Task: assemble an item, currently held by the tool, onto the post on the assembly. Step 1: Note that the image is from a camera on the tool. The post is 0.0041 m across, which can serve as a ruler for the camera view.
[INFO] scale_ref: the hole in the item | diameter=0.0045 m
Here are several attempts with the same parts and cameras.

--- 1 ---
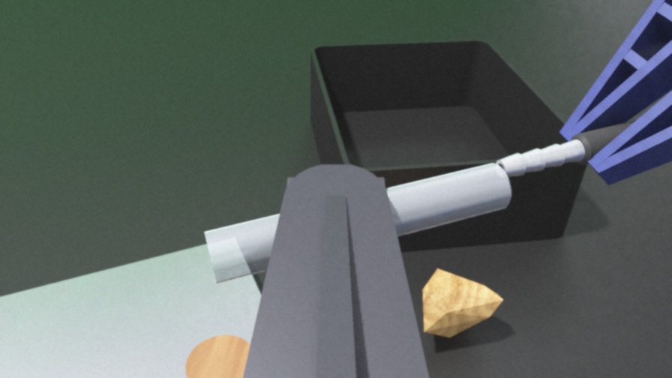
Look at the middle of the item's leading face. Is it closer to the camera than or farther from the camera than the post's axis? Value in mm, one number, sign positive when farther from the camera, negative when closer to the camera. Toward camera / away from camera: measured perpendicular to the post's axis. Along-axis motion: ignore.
-0.2

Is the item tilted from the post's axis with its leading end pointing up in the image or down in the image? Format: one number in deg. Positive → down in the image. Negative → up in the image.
0

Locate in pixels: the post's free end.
(500, 168)

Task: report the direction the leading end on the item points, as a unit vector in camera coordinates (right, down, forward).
[0.95, -0.22, 0.24]

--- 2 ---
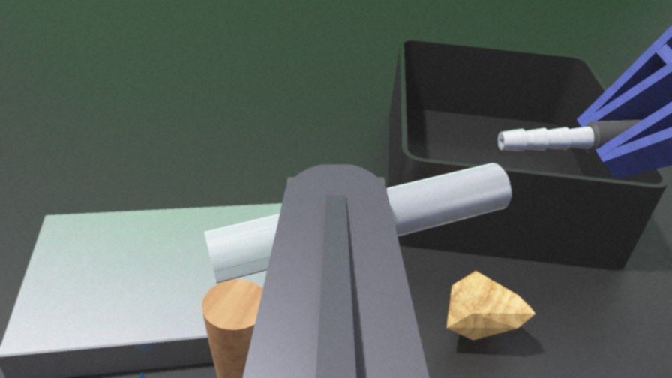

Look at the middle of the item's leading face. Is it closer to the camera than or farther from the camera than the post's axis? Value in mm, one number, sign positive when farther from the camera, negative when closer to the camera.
-1.0

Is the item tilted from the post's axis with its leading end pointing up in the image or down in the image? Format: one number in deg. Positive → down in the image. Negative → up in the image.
-10

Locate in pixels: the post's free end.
(501, 141)

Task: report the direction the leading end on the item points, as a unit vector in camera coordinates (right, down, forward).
[0.95, -0.22, 0.24]

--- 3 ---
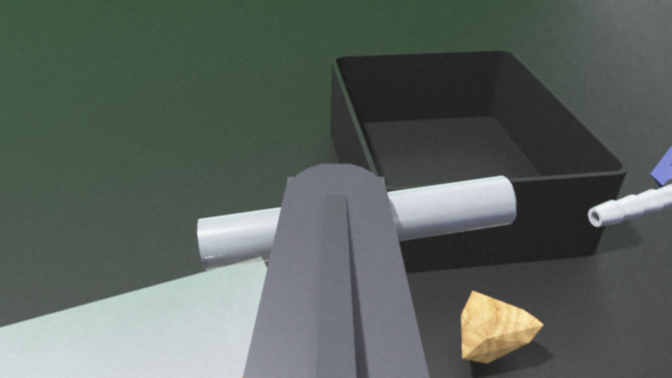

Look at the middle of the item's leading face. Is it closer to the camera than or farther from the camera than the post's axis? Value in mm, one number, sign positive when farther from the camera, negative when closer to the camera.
4.8

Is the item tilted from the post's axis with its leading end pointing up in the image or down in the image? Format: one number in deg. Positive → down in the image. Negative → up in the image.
6

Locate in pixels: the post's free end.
(595, 217)

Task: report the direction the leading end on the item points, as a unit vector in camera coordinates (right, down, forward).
[0.99, -0.14, 0.09]

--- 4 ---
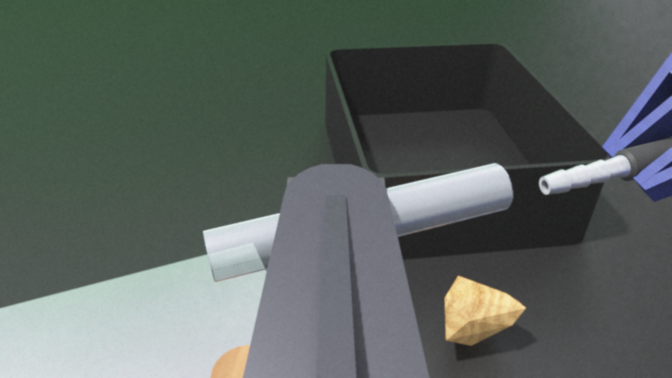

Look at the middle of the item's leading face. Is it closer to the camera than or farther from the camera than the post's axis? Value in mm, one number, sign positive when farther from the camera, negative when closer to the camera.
2.0

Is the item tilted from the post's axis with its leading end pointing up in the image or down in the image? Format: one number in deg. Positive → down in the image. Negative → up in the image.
0

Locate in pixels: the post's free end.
(544, 185)

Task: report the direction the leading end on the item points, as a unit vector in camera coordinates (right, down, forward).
[0.95, -0.22, 0.20]

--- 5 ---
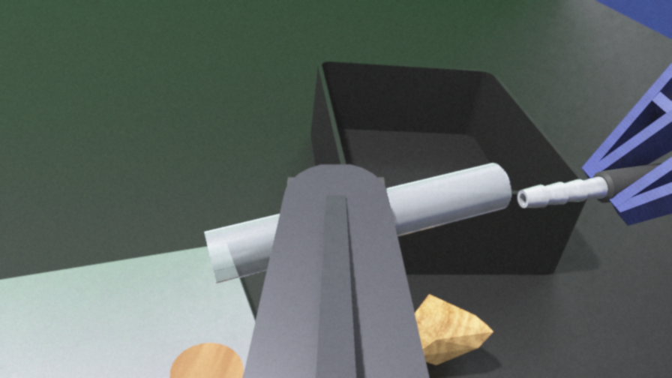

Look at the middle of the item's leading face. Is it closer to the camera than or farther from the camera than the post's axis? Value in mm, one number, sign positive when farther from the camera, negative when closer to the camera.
1.6

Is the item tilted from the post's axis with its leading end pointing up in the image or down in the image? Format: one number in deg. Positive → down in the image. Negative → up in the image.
-5

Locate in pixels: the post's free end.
(522, 199)

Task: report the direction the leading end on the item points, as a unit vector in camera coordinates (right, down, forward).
[0.95, -0.22, 0.24]

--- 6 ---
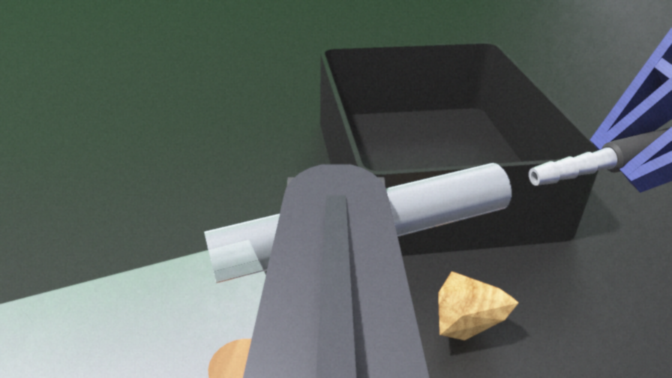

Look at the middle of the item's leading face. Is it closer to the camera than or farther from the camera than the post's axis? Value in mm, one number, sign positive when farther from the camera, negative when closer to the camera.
0.0

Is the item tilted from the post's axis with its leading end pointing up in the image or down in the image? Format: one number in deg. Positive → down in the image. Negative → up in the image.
0

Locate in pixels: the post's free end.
(534, 176)

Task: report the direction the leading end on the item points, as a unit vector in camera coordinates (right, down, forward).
[0.95, -0.22, 0.24]

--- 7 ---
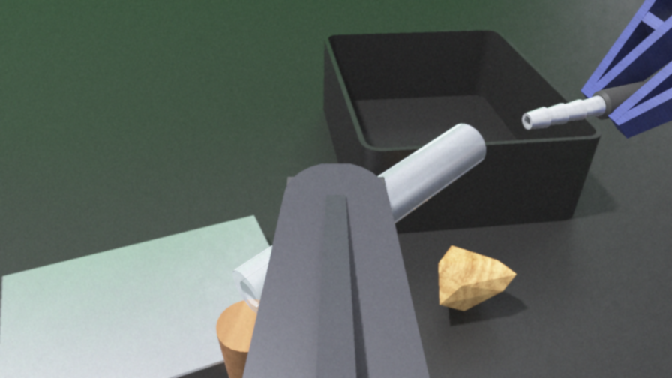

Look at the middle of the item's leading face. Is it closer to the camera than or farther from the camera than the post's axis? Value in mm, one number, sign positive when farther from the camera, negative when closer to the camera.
1.9

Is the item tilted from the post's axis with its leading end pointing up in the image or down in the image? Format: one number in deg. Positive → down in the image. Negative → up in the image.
-17

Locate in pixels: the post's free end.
(527, 121)

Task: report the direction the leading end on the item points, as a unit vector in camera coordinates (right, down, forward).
[0.75, -0.47, 0.47]

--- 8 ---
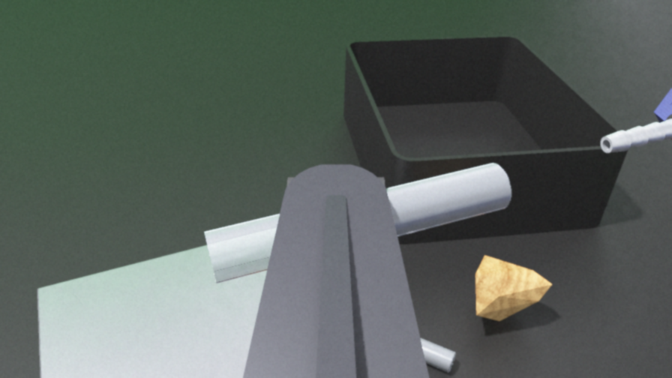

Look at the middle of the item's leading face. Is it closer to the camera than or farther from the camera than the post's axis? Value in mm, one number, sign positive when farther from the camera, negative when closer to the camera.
-2.4

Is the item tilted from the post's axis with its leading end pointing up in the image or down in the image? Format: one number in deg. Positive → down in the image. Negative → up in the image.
0

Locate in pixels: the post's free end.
(606, 144)

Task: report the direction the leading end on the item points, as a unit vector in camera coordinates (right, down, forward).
[0.95, -0.22, 0.24]
